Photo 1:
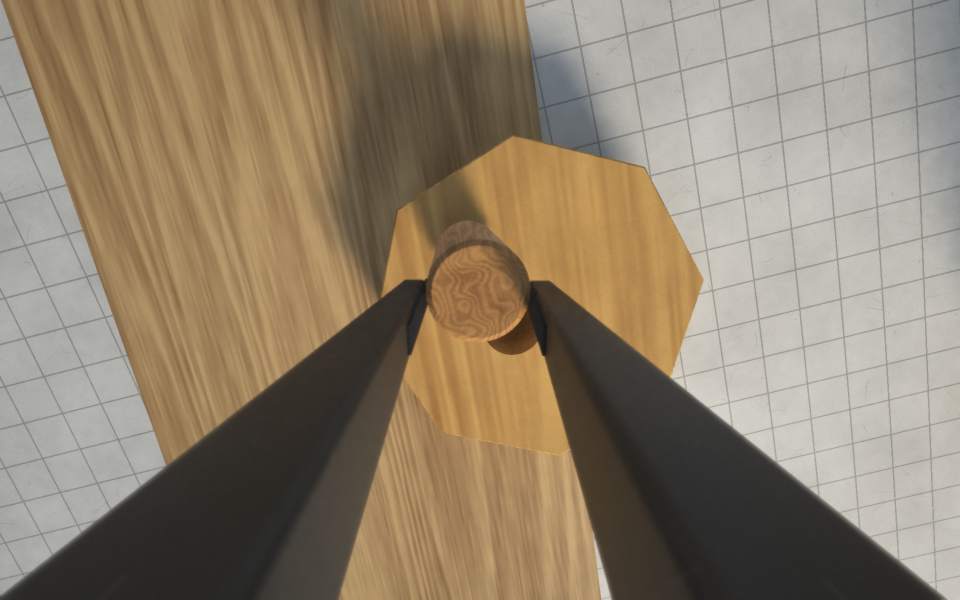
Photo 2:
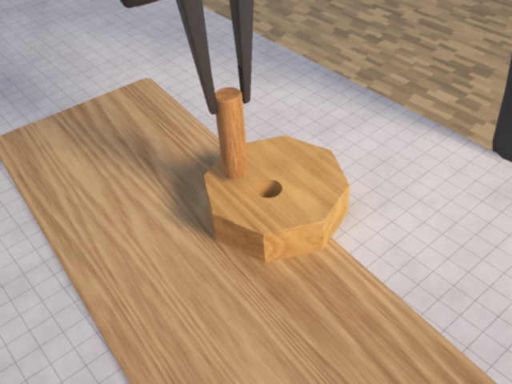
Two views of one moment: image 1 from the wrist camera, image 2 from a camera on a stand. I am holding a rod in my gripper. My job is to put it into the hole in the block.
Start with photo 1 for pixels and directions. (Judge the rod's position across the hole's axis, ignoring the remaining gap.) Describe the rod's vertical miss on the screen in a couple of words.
Too far up
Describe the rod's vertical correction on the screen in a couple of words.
Move it down
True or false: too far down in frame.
False
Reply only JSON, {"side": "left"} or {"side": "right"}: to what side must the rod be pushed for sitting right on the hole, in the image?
{"side": "right"}
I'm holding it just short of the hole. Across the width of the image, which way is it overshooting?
To the left.
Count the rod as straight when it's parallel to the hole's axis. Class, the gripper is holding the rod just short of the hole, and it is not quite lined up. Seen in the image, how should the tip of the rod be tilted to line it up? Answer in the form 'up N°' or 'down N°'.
up 2.4°
